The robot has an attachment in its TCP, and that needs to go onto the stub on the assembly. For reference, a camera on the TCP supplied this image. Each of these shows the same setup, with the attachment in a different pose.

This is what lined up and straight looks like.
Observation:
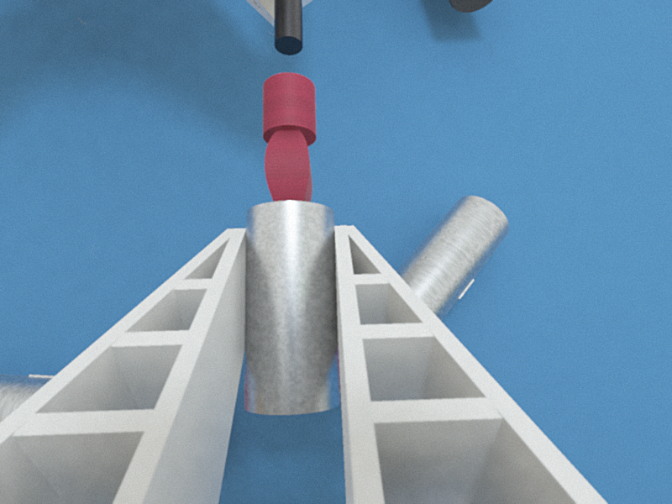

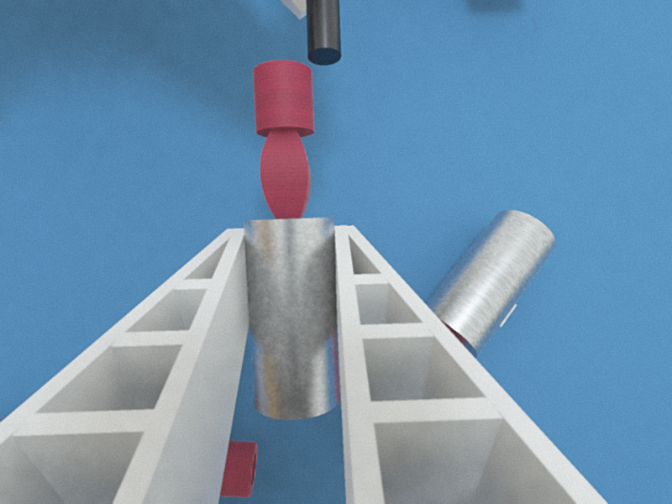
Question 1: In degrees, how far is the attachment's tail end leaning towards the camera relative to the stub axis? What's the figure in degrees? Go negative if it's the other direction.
-8
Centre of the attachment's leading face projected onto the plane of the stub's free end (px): (282, 65)
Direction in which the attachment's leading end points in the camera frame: [-0.04, -1.00, -0.09]
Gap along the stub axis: 0.9 mm

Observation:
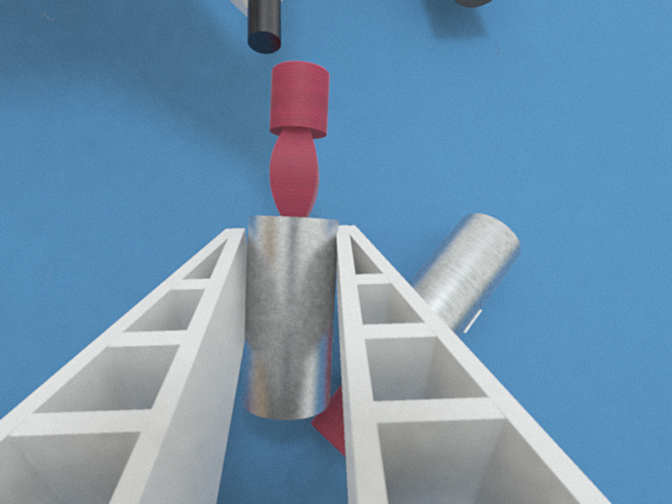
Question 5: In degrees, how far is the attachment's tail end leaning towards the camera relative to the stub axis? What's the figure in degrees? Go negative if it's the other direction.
-14
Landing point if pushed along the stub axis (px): (300, 56)
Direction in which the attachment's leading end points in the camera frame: [0.05, -1.00, -0.06]
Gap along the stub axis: 3.3 mm

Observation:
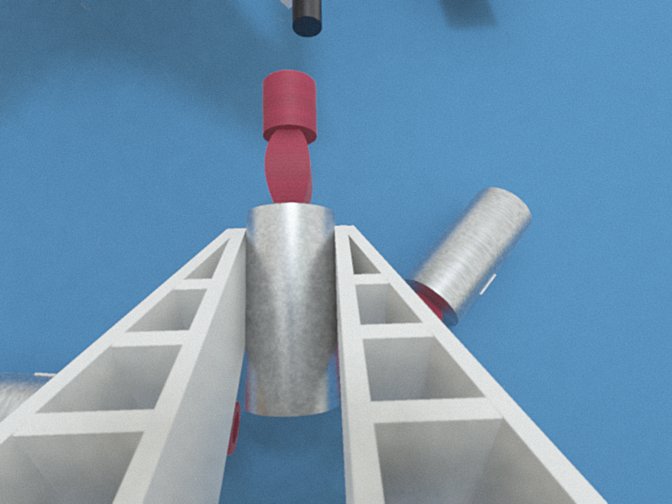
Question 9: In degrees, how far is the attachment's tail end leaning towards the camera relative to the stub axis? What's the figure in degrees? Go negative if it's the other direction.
-2
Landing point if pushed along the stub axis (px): (289, 39)
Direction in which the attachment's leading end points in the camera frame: [-0.03, -0.99, 0.14]
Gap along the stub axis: 10.1 mm

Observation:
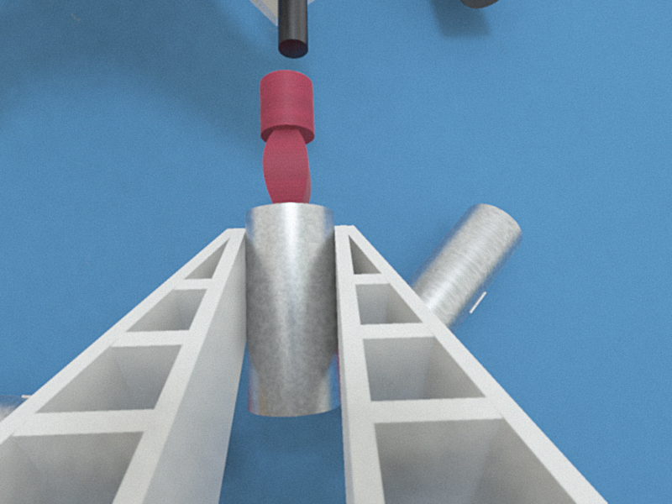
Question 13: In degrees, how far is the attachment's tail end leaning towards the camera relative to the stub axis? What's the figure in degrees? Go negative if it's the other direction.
-1
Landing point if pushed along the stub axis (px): (286, 59)
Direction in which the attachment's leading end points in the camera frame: [-0.04, -0.99, 0.14]
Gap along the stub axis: 5.5 mm

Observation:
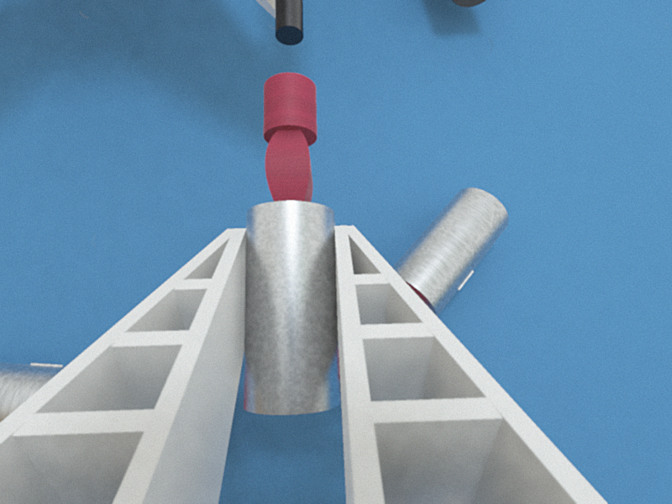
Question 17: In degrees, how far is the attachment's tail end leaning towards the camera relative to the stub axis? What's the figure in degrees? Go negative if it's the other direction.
0
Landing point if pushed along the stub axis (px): (289, 35)
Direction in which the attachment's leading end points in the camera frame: [-0.03, -0.98, 0.18]
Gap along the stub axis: 11.8 mm

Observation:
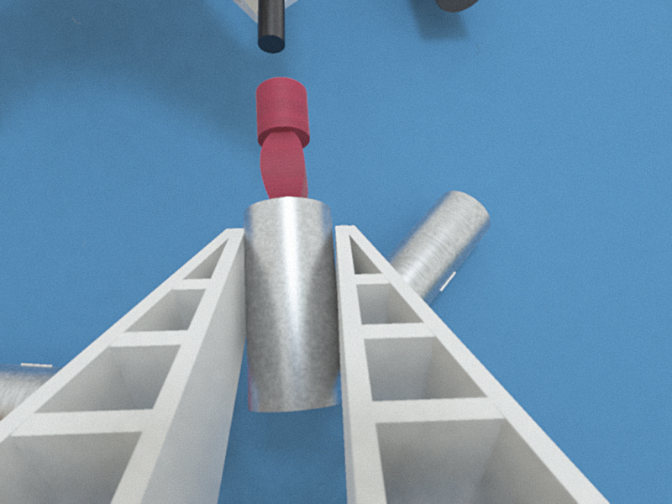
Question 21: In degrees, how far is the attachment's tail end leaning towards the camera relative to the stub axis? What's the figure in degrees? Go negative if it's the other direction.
4
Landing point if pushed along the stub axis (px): (281, 43)
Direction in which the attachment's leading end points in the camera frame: [-0.08, -0.97, 0.24]
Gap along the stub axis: 11.7 mm
